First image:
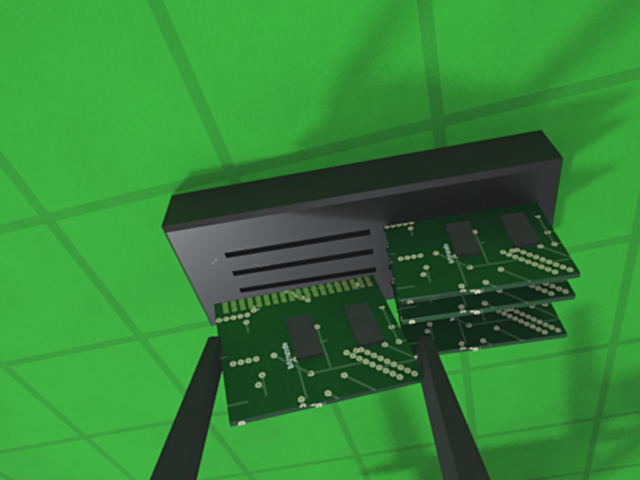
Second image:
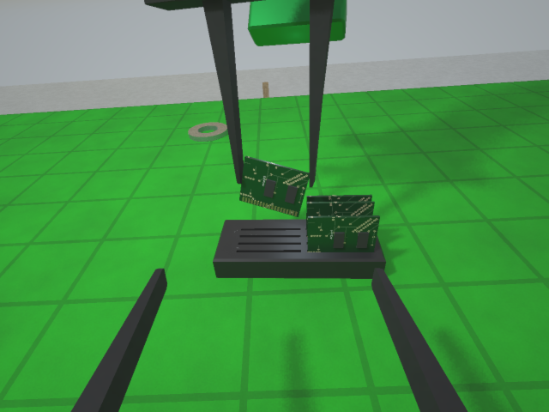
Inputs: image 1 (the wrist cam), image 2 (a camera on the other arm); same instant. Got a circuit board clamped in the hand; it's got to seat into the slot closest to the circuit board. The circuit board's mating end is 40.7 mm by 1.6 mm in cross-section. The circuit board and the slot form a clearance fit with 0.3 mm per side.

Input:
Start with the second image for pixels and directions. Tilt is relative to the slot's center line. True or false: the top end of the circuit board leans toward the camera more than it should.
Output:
True
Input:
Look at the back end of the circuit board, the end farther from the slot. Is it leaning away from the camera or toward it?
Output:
Toward it
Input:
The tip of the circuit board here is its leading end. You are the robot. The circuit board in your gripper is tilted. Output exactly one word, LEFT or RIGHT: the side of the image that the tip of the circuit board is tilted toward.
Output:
LEFT
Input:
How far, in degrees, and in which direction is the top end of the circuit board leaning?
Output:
13° to the right
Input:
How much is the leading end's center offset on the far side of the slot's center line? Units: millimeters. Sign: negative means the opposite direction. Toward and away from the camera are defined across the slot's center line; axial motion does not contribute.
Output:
0.0
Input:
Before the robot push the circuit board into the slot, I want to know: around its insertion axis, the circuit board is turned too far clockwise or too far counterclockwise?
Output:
Too far clockwise
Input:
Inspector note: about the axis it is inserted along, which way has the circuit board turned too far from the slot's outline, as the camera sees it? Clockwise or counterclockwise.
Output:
clockwise
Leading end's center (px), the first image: [295, 290]
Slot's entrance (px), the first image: [296, 243]
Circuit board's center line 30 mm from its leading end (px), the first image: [327, 390]
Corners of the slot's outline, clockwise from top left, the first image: [224, 252], [369, 229], [370, 234], [226, 258]
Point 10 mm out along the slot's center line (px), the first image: [296, 268]
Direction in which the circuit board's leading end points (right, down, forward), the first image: [-0.25, -0.60, 0.76]
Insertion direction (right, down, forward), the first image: [-0.03, -0.65, 0.76]
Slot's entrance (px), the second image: [270, 229]
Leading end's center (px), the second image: [268, 208]
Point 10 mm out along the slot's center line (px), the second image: [269, 217]
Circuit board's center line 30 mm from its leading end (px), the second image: [276, 168]
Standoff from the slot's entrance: 17.8 mm
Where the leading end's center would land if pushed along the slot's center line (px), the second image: [270, 229]
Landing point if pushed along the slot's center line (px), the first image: [295, 244]
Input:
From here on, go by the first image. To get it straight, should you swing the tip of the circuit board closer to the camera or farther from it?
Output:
closer
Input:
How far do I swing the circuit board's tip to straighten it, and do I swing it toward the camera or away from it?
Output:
2°, toward the camera
